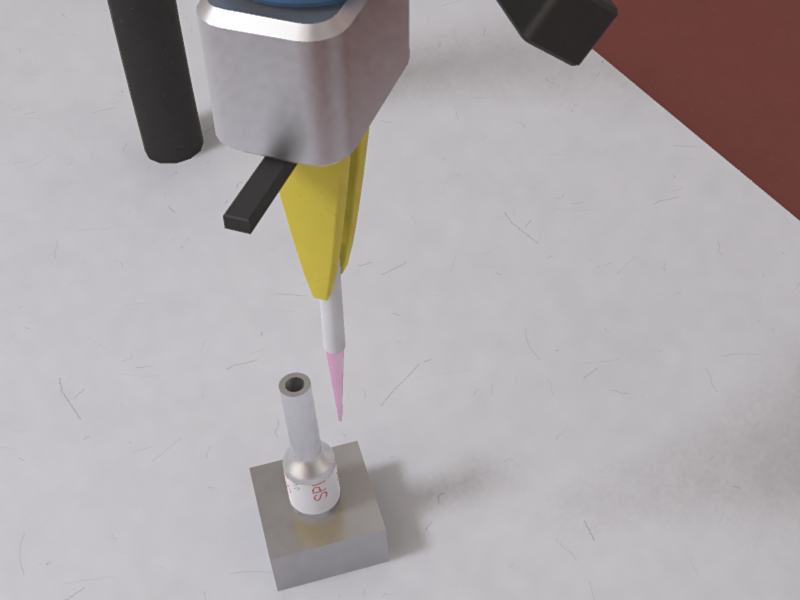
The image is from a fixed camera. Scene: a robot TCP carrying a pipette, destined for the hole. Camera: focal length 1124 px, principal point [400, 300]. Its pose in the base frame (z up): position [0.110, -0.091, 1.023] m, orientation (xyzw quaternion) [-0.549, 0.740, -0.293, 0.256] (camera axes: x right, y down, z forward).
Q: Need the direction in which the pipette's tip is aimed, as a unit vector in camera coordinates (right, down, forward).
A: [0.01, 0.71, 0.71]
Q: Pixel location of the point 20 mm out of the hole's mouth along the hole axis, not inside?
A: [289, 355]
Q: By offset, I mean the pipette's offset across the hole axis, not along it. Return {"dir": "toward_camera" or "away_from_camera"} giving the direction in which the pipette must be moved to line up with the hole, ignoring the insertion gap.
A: {"dir": "away_from_camera"}
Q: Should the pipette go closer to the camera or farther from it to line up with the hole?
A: Farther
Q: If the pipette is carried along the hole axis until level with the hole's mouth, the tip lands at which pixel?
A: [341, 428]
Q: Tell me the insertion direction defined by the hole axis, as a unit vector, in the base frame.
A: [0.00, 0.00, -1.00]
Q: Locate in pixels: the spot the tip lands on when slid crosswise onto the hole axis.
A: [293, 375]
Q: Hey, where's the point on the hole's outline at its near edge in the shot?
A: [295, 391]
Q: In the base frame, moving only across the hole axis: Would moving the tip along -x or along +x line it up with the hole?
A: +x
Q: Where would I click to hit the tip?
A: [340, 420]
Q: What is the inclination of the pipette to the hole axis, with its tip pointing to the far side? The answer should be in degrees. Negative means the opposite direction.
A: 1
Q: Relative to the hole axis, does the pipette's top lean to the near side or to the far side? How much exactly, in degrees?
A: near side, 1°
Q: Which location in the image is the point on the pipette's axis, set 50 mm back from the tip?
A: [334, 344]
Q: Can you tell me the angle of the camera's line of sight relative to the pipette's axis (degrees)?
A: 39°
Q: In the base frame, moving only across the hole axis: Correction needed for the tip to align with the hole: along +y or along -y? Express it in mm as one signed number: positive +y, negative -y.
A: 15.0
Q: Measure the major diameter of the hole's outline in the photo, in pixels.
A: 20 px
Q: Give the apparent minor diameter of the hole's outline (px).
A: 15 px
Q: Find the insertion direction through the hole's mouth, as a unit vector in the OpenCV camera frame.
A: [0.06, 0.72, 0.70]
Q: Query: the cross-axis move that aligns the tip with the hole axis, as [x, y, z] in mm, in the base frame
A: [33.1, 15.0, 0.0]
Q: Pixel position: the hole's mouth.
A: [294, 384]
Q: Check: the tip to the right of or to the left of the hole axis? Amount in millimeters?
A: right, 18.0 mm
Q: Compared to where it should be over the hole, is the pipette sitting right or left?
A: right
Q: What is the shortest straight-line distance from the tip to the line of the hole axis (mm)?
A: 36.3 mm
